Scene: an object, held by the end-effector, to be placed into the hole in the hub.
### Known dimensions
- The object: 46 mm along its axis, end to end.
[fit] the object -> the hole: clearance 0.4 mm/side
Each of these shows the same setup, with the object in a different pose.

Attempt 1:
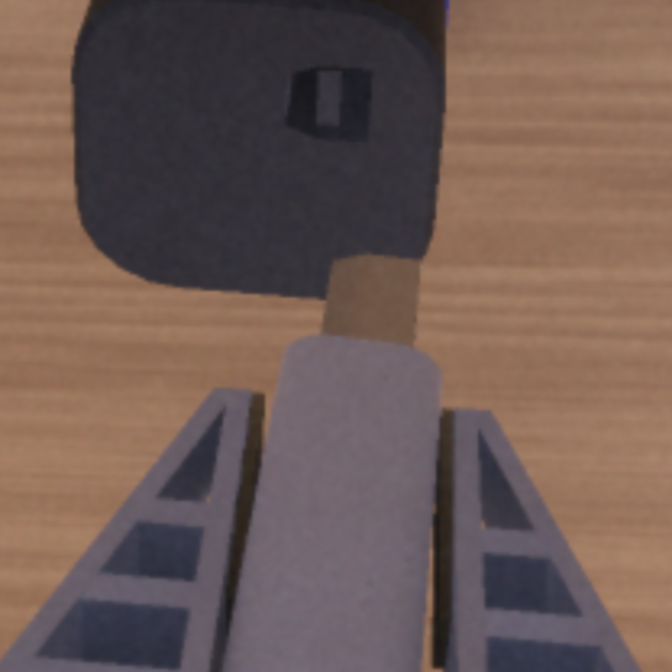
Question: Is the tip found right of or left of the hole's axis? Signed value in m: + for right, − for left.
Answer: 0.0055

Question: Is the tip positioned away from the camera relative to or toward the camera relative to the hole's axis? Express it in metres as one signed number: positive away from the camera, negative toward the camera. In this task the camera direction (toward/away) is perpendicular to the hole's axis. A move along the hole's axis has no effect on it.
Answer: 0.0013

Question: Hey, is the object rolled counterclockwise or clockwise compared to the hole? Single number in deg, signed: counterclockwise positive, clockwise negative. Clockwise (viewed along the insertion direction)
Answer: 0

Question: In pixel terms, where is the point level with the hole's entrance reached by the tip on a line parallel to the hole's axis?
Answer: (384, 119)

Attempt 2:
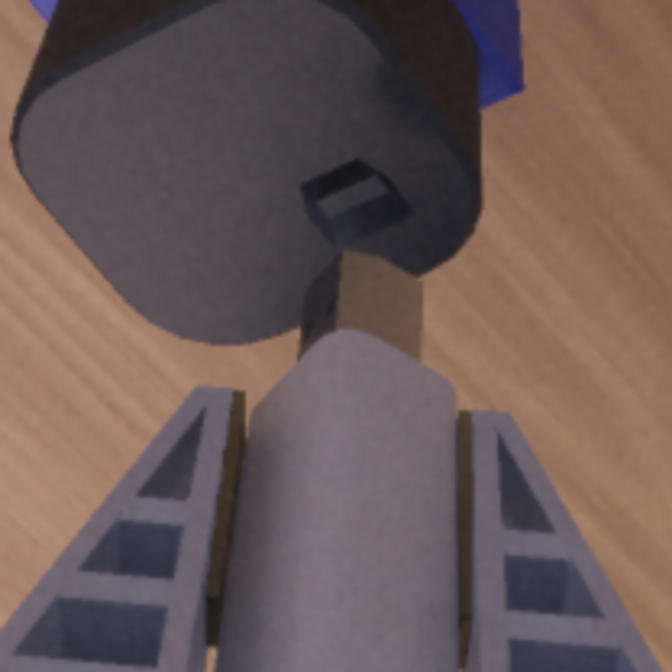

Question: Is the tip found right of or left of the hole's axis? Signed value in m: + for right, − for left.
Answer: 0.0012

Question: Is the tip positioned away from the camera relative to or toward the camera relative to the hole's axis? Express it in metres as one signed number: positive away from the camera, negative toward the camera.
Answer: -0.0011

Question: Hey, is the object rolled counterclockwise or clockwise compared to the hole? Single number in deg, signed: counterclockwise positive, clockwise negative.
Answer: 24

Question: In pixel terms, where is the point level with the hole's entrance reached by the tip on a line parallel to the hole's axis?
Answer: (366, 194)

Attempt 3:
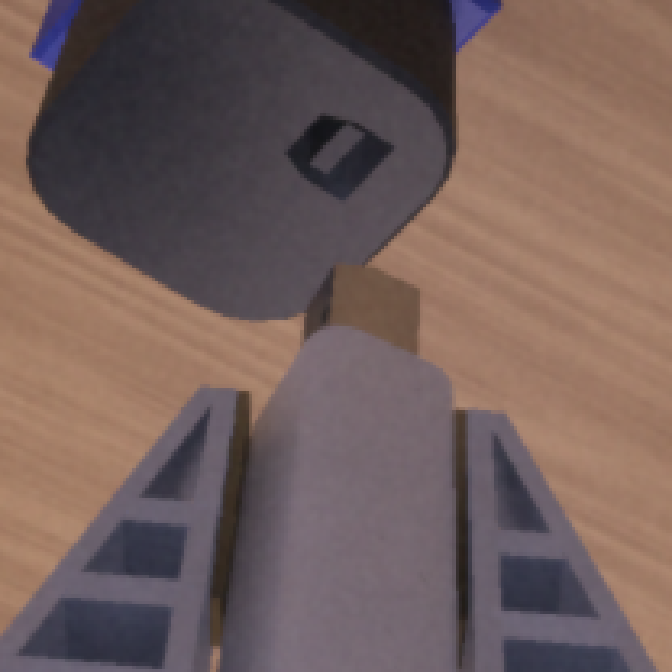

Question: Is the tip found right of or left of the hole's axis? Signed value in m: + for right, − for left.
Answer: 0.0031

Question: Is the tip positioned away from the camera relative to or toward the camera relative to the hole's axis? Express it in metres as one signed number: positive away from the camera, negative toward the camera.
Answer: -0.0037

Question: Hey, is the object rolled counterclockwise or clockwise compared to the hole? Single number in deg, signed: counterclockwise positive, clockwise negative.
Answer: 10

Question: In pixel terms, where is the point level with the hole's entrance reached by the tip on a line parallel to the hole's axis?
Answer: (370, 127)

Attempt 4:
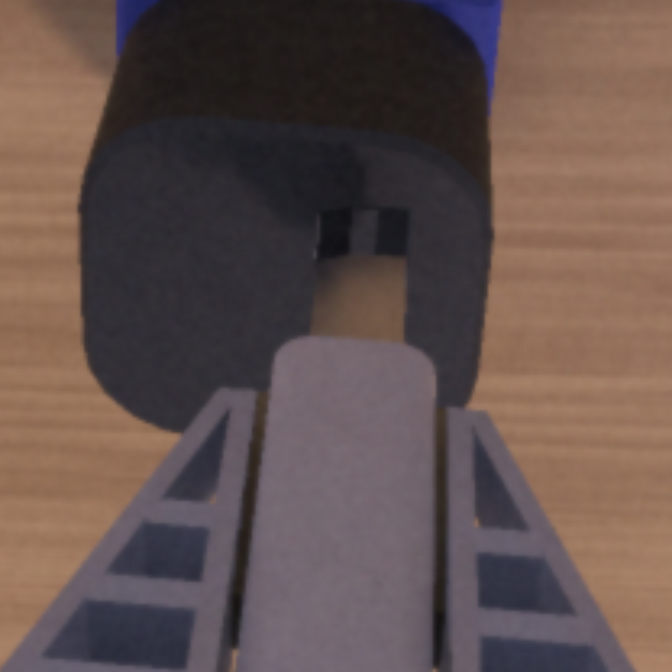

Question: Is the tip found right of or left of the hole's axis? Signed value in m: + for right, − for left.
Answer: 0.0000

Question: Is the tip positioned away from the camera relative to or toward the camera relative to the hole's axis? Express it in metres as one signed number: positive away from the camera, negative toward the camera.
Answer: 0.0000

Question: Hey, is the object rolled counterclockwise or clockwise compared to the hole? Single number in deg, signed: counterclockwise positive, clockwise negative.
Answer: 0

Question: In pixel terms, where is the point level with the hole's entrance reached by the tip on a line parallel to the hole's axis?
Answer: (362, 244)

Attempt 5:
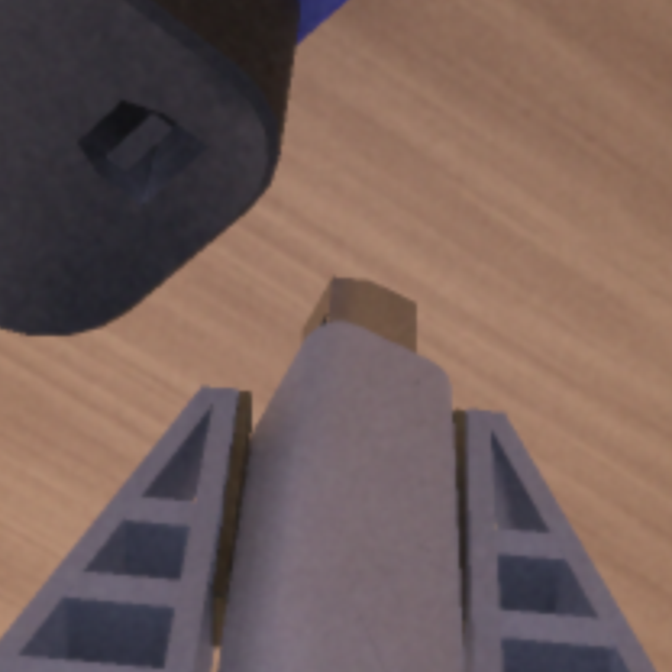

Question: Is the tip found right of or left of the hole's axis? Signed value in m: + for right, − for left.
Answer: 0.0202

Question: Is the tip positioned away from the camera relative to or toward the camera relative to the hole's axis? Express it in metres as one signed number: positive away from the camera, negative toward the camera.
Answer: 0.0120

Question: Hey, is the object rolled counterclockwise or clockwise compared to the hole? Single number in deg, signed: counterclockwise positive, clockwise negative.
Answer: 16

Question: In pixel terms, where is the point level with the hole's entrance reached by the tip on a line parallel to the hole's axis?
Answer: (358, 295)

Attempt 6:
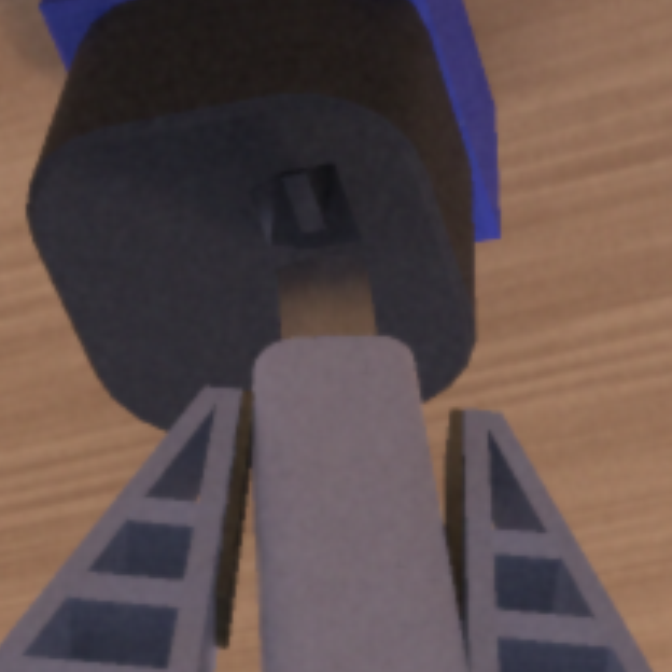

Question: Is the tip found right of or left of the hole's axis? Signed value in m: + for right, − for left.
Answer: 0.0021

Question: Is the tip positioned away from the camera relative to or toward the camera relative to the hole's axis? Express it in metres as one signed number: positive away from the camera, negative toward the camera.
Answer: 0.0032

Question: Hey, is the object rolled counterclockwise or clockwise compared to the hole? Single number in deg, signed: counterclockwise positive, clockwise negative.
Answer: -19

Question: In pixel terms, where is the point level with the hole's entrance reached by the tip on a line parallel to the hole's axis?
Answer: (323, 241)

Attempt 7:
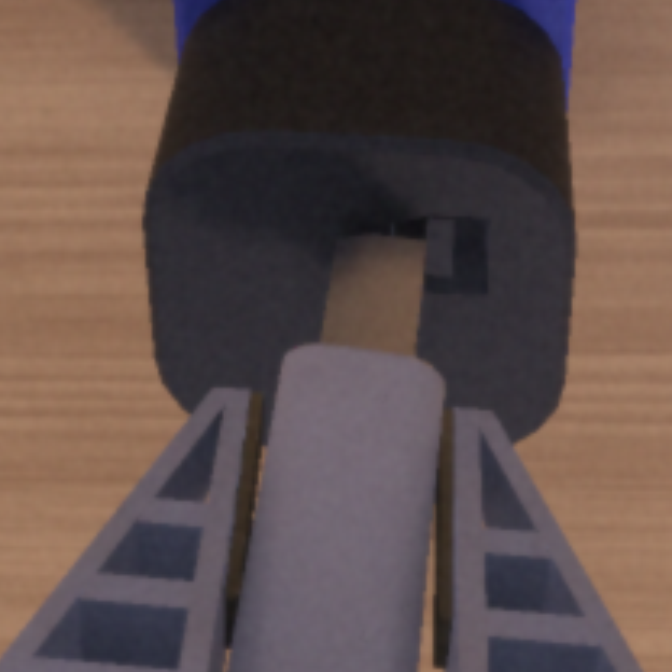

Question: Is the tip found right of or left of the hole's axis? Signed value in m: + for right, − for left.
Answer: -0.0048

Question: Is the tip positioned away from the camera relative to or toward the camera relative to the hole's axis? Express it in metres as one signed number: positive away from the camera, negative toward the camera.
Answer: 0.0003

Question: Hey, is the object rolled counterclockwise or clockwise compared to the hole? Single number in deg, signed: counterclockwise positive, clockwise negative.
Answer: -3

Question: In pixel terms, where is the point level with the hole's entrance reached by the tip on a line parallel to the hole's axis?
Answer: (381, 253)

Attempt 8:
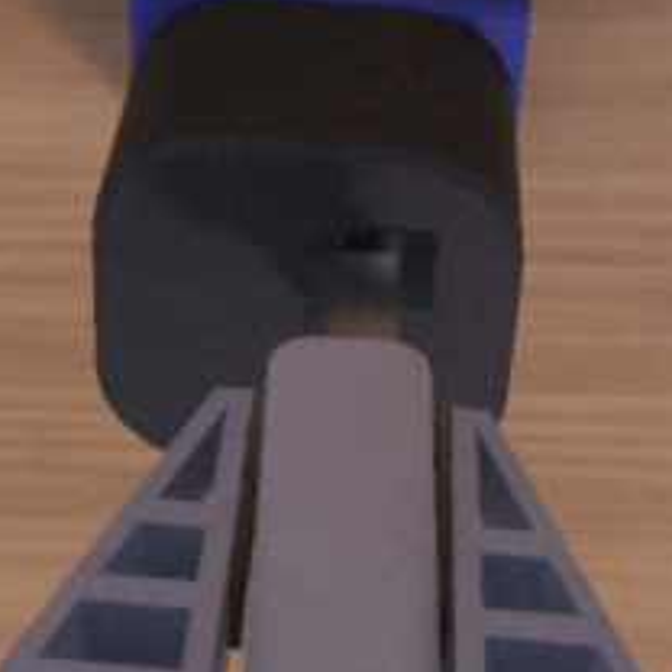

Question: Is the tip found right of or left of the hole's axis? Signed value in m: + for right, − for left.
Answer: -0.0031

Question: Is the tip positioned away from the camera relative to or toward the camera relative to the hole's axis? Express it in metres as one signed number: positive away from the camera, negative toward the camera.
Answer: 0.0020

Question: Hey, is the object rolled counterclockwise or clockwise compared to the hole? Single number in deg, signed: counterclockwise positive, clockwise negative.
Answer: 0

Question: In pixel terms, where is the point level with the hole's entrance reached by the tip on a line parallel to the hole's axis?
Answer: (350, 283)
